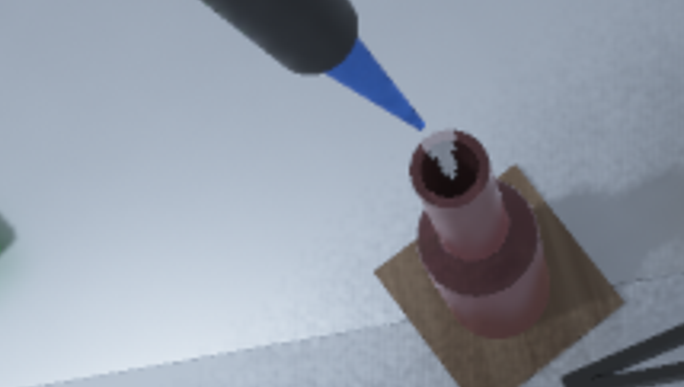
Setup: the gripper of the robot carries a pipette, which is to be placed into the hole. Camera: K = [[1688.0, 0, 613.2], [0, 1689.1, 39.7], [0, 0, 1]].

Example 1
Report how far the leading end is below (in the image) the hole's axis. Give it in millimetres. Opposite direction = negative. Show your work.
Leading end at [420, 125], hole at [449, 168]
Gap along the axis ≈ 28.8 mm
Pushed straight in, it lands at [439, 169]
Its miss has a component of 0.7 px down in the image
Scale that way ≈ 5.7 px/mm
Offset = 0.7 / 5.7 = 0.1 mm
Answer: 0.1
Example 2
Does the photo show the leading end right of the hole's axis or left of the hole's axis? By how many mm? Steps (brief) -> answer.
Leading end at [420, 125], hole at [449, 168]
Gap along the axis ≈ 28.8 mm
Pushed straight in, it lands at [439, 169]
Its miss has a component of 10.0 px left
Scale that way ≈ 5.84 px/mm
Offset = 10.0 / 5.84 = 1.7 mm
Answer: 1.7 mm left
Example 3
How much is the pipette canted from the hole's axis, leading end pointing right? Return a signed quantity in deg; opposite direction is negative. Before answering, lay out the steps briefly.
Leading end at [420, 125]
50 mm back along its center line: [309, 26]
If it were straight, that would be at [376, 22]
The difference has a component of 67.3 px left
At about 7.88 px/mm, that's 67.3 / 7.88 = 8.5 mm
Its tail end leans asin(8.5 / 50) = 10° that way, so its leading end points right
Answer: 10
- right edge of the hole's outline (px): [479, 168]
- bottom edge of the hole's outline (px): [448, 197]
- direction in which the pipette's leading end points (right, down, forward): [0.18, 0.30, 0.94]
